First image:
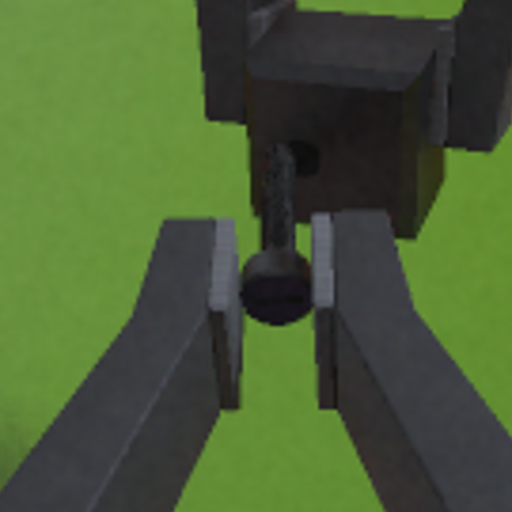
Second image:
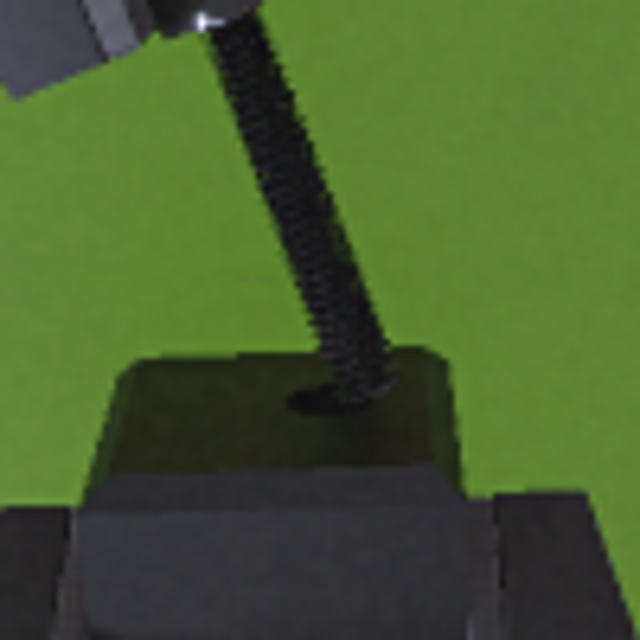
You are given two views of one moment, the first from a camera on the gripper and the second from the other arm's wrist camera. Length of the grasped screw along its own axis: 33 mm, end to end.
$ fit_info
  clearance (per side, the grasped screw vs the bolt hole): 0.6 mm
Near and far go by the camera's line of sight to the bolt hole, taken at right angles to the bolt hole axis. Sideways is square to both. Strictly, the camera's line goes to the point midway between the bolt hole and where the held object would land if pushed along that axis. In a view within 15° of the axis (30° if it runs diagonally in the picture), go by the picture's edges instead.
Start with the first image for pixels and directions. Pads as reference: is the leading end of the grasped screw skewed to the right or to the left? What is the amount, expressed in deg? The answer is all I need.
0°
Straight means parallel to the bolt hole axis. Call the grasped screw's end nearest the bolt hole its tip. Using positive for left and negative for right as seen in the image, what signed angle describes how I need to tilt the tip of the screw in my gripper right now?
-18°
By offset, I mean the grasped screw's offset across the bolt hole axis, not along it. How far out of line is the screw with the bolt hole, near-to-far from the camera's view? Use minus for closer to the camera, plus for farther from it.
+1 mm
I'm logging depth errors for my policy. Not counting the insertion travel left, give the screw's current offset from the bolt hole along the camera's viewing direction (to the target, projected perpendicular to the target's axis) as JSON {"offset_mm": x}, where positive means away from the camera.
{"offset_mm": 1}
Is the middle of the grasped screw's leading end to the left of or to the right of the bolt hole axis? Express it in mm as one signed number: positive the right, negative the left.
-3
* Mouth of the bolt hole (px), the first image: (300, 158)
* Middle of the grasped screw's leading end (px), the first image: (279, 157)
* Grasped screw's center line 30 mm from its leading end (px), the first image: (277, 286)
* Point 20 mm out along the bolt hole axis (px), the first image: (253, 227)
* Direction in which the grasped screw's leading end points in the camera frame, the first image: [0.11, -0.61, 0.78]
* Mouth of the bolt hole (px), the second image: (328, 400)
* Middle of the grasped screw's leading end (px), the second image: (369, 388)
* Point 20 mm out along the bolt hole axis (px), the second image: (318, 123)
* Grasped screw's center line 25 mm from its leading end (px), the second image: (243, 55)
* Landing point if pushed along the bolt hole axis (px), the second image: (370, 400)
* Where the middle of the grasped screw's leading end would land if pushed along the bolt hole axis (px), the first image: (281, 154)
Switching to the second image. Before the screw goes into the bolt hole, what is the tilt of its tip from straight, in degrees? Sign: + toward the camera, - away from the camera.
+5°
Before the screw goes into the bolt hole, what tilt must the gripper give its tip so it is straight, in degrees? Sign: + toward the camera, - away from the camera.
-5°
